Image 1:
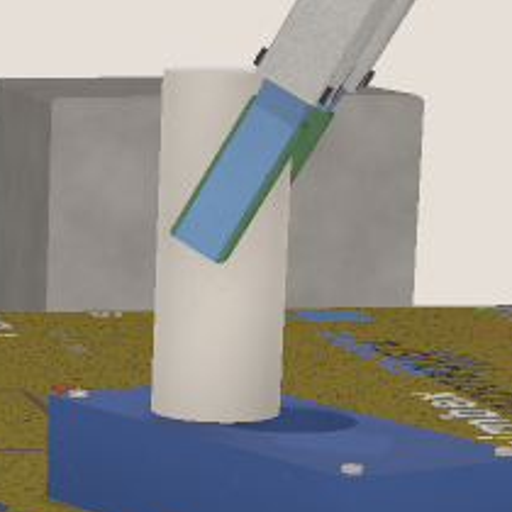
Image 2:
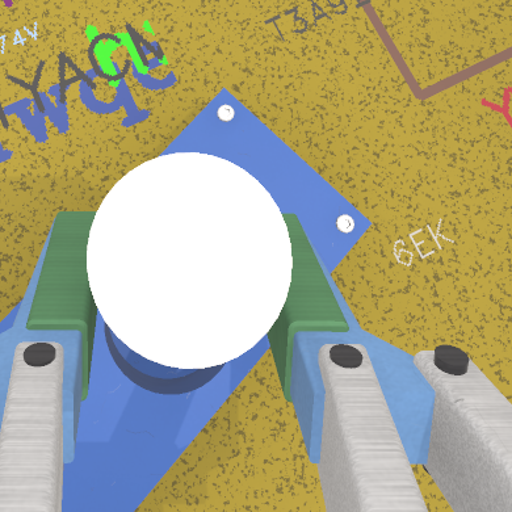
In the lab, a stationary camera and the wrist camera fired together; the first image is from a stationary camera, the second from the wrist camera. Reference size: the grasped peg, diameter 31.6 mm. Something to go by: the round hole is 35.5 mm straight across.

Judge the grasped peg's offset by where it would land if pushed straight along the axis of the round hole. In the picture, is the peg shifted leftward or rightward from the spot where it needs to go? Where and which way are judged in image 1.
It's shifted leftward.

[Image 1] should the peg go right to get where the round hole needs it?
yes

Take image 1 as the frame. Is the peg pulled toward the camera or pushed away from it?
pushed

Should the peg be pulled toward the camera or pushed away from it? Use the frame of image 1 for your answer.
pulled

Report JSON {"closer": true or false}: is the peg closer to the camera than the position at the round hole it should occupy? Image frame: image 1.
{"closer": false}
